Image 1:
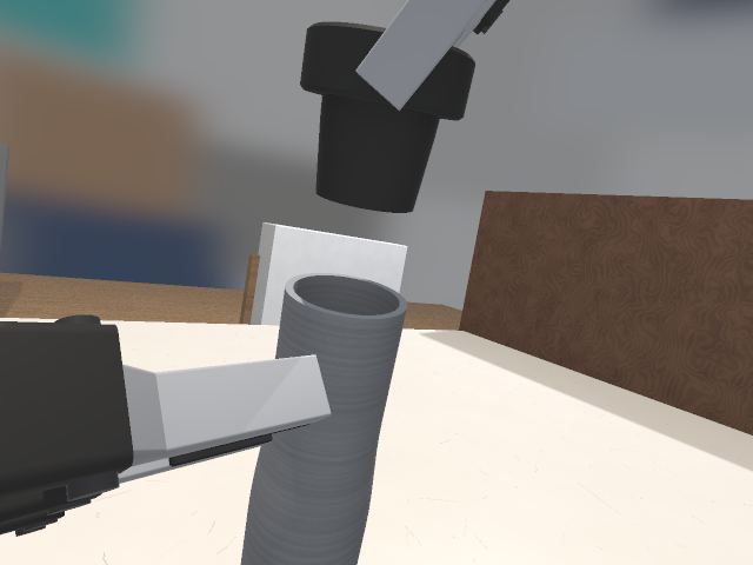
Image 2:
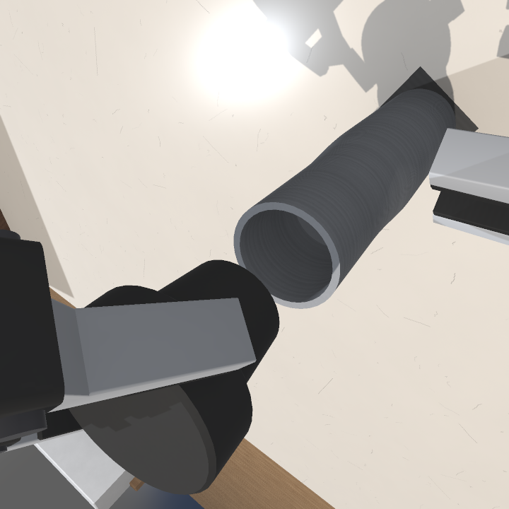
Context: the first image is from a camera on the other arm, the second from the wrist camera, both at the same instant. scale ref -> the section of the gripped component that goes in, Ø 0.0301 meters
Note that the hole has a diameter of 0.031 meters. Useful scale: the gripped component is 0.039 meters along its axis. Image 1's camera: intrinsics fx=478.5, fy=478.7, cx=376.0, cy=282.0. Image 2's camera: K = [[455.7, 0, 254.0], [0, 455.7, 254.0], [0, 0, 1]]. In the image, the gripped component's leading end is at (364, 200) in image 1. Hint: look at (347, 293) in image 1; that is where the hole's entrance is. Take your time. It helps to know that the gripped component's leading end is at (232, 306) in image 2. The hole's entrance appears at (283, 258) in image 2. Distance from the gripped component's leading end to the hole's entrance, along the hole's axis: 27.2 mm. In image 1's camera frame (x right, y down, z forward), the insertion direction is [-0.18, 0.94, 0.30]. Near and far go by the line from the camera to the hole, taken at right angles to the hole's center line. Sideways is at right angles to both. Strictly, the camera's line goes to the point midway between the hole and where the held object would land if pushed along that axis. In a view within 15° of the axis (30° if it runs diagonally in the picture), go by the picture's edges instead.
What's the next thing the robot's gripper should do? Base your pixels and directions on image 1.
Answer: It's lined up and straight, so push it straight in.
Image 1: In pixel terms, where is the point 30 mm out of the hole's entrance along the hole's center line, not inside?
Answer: (365, 190)
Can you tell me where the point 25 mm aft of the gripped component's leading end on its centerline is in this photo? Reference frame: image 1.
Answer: (381, 104)
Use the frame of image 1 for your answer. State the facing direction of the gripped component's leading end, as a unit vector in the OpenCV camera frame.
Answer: [-0.18, 0.93, 0.31]
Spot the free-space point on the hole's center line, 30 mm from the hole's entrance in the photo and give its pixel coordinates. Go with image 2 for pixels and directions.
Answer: (227, 313)
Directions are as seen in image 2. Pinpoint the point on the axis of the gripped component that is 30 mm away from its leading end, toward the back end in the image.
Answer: (153, 384)
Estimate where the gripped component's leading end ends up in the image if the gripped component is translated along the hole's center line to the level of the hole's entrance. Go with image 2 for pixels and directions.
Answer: (282, 257)
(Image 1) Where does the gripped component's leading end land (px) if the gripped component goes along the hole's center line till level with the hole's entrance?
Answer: (348, 293)
